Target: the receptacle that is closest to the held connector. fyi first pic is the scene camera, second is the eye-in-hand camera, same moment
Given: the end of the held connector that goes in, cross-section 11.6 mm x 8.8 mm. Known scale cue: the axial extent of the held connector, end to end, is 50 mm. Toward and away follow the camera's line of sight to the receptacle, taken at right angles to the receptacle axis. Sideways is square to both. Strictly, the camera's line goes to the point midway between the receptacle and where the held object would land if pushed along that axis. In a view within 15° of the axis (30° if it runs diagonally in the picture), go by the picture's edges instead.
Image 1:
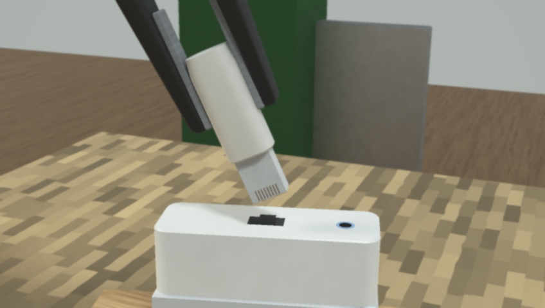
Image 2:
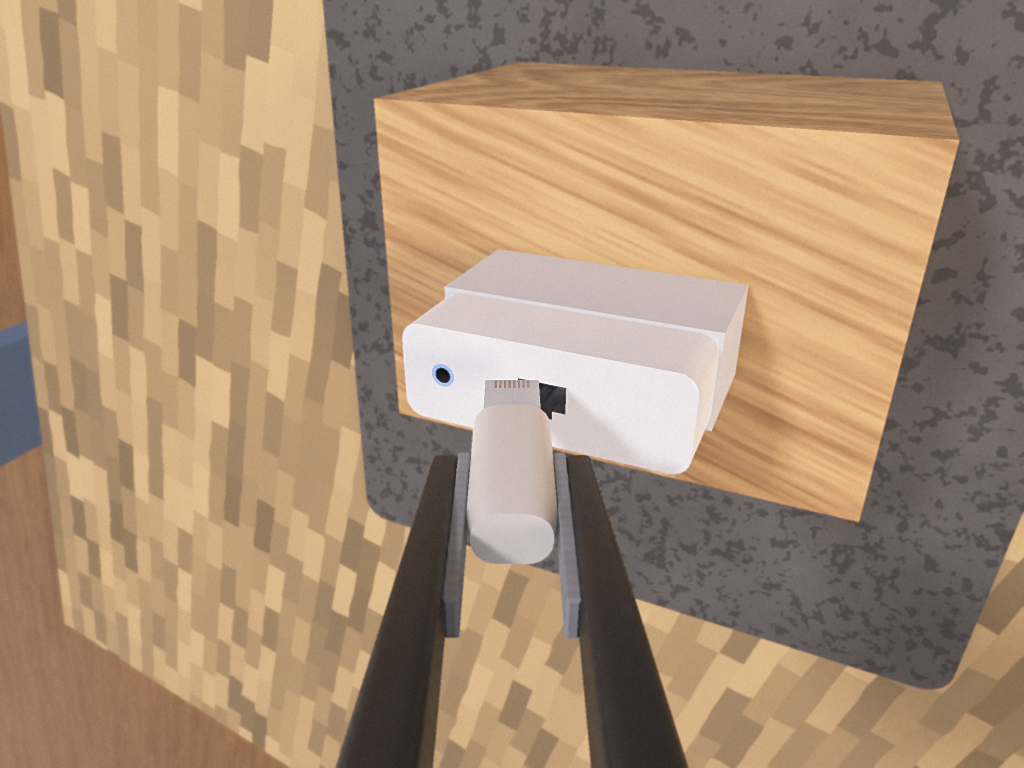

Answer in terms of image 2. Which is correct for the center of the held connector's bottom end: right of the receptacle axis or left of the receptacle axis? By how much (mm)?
left, 5.6 mm
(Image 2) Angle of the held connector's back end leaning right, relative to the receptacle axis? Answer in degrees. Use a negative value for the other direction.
19
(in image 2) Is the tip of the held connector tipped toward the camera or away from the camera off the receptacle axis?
away
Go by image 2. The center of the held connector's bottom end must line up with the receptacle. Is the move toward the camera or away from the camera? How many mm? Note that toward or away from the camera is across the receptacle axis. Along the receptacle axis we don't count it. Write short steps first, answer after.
Image 2: tip at (511, 392), receptacle at (541, 396)
Image 1: tip at (271, 194), receptacle at (266, 221)
Let g be the gap along the axis, d the offset away from image 2's camera, and s the offset to the right in image 2
s ≈ -5.6 mm
In image 2 it looks 3.6 mm out along the axis: 0.58 g + 0.81 d + 0.02 s = 3.6
In image 1 it looks 8.4 mm out along the axis: 0.92 g + 0.29 d + 0.25 s = 8.4
Solving: g = 11.9 mm, d = -3.9 mm
Answer: away, 3.9 mm
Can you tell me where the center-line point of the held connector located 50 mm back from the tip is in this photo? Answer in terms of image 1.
(206, 51)
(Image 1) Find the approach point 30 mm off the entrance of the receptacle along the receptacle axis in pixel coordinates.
(267, 134)
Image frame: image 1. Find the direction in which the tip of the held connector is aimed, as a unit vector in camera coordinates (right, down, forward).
[0.40, 0.89, 0.24]
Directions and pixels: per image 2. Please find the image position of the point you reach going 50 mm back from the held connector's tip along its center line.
(511, 539)
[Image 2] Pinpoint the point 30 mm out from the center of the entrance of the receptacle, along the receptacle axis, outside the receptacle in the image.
(486, 462)
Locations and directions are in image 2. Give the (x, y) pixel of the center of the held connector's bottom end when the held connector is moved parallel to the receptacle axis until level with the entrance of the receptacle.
(532, 370)
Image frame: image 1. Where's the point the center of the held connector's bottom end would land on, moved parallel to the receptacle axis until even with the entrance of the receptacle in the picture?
(271, 229)
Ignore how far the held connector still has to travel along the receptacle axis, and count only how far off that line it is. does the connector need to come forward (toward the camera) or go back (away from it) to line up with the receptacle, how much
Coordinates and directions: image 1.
back, 6.7 mm
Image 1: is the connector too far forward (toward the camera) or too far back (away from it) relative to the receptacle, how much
too far forward, 6.7 mm
